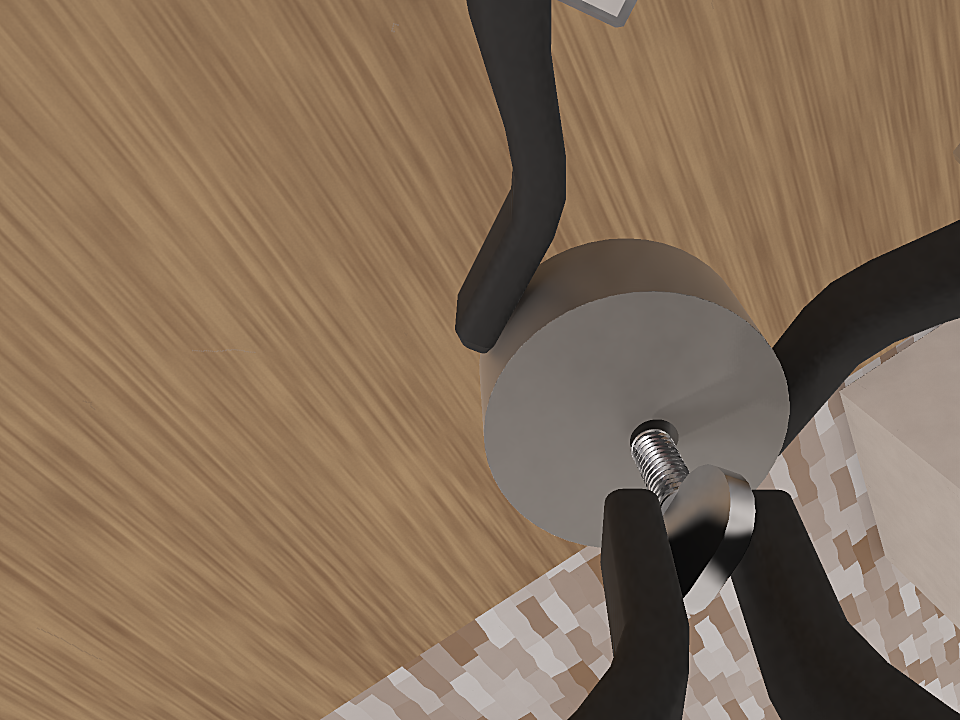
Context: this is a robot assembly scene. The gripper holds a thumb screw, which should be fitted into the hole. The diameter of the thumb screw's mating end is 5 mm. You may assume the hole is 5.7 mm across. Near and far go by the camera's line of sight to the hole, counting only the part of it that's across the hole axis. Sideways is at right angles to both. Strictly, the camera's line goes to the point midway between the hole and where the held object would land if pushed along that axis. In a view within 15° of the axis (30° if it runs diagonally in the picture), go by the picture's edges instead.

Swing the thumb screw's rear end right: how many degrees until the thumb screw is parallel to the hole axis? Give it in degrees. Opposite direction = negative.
-4

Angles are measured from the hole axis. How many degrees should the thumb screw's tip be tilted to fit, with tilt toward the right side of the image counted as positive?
4°

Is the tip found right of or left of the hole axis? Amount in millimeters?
left, 1 mm

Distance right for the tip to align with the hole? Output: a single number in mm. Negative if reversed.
1

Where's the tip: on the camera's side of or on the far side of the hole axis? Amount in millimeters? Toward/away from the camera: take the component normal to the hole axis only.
camera's side, 1 mm

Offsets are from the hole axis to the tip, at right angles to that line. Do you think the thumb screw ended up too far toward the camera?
Yes
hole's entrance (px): (654, 439)
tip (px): (651, 446)
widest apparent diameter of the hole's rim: 49 px
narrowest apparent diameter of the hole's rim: 40 px
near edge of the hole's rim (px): (647, 421)
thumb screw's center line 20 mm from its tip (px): (708, 561)
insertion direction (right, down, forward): [-0.02, -0.47, 0.88]
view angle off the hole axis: 36 degrees
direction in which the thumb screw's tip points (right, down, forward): [-0.09, -0.45, 0.89]
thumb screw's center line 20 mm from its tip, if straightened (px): (694, 565)
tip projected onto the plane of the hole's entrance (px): (646, 434)
